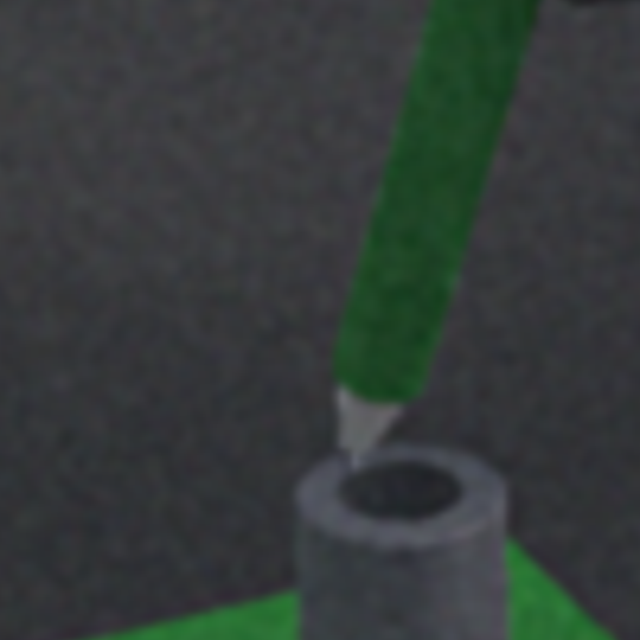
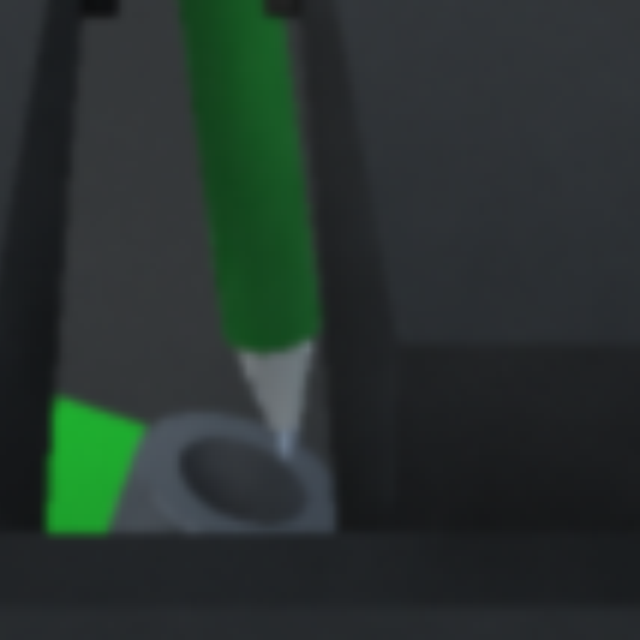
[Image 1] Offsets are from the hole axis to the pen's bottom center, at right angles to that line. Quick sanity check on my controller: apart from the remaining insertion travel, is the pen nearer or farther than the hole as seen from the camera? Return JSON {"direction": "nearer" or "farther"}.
{"direction": "farther"}
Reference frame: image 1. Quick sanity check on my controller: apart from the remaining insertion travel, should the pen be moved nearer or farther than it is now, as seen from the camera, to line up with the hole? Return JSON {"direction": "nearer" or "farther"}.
{"direction": "nearer"}
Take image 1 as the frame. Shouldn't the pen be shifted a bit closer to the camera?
Yes
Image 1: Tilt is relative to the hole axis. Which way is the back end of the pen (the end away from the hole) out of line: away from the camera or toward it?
Toward it
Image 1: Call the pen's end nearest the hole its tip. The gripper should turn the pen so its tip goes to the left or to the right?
So the tip goes to the right.
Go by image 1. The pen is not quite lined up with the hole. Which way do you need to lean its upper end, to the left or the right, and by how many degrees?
To the left, 12°
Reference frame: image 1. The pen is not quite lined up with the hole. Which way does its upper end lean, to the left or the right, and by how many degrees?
To the right, 12°
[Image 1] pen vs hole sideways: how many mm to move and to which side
3.8 mm, right
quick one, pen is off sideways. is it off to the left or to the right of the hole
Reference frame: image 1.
to the left
